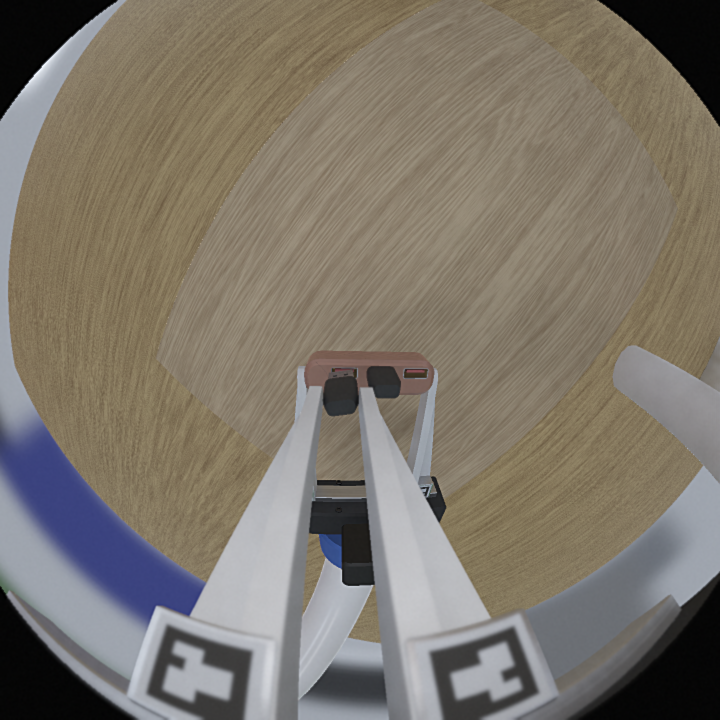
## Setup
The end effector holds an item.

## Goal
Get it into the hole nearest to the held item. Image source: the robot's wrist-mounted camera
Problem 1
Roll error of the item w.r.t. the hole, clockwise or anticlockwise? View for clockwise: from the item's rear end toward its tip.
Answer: Anticlockwise
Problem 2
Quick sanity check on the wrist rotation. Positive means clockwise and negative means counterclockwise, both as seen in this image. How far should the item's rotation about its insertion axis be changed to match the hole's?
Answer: 9°
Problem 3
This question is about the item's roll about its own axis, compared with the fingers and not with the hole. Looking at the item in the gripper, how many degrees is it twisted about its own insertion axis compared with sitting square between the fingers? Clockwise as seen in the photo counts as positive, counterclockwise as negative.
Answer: -10°
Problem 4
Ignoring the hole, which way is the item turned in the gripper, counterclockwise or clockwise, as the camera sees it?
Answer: It's turned counterclockwise in the gripper.
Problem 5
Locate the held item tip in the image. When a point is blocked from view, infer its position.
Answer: (341, 375)
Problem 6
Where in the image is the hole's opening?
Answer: (344, 373)
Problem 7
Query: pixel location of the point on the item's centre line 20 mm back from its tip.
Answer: (340, 393)
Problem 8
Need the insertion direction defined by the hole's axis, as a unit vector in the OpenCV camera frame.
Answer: [-0.05, -0.31, 0.95]
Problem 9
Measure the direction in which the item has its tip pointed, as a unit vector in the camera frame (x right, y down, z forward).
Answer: [-0.05, -0.31, 0.95]
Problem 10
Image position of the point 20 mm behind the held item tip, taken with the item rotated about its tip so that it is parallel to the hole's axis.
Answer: (340, 393)
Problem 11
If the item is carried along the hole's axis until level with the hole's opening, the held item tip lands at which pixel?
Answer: (341, 373)
